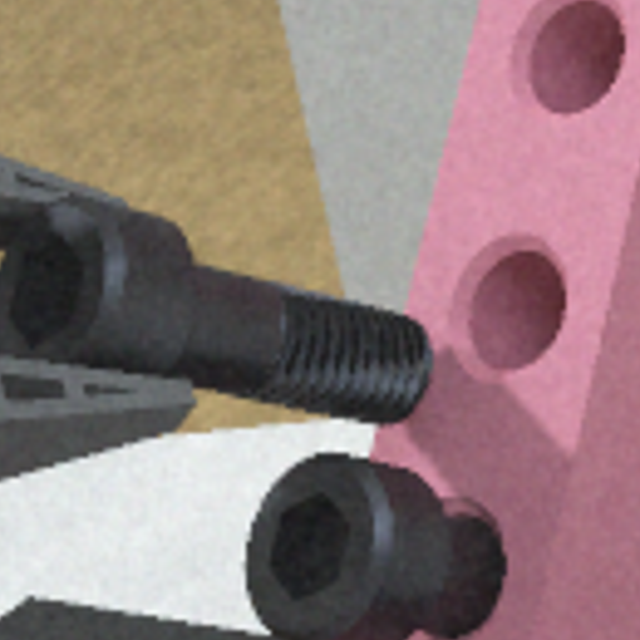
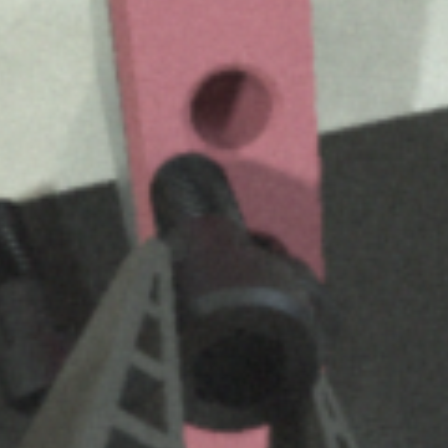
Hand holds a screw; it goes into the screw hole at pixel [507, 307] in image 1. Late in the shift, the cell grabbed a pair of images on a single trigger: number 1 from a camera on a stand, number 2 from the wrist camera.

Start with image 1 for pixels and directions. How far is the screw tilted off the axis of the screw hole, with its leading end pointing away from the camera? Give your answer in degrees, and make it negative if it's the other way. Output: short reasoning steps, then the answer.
Leading end at (394, 370)
50 mm back along its center line: (111, 306)
If it were straight, that would be at (133, 297)
The difference has a component of 19.3 px away from the camera
At about 5.52 px/mm, that's 19.3 / 5.52 = 3.5 mm
Its rear end leans asin(3.5 / 50) = 4° that way, so its leading end points towards the camera
So: -4
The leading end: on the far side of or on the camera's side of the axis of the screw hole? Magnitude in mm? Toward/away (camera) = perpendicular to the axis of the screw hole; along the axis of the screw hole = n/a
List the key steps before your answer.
Image 1: leading end at (394, 370), screw hole at (507, 307)
Image 2: leading end at (188, 187), screw hole at (233, 113)
Let g be the gap along the axis, d the offset away from image 1's camera, and s the offset downward in image 1
s ≈ 12.6 mm
In image 1 it looks 11.9 mm out along the axis: 0.65 g + 0.76 d - 0.02 s = 11.9
In image 2 it looks 6.0 mm out along the axis: 0.37 g - 0.57 d + 0.73 s = 6.0
Solving: g = 6.9 mm, d = 10.1 mm
So: 10.1 mm to the far side
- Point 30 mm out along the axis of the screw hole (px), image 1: (364, 261)
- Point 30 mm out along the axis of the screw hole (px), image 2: (274, 166)
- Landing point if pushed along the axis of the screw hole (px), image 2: (182, 175)
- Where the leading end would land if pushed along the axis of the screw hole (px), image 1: (426, 379)
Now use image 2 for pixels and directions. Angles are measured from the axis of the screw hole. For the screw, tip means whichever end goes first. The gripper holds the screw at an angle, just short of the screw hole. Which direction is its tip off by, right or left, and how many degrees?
Right, 4 degrees
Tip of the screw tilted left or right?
Right
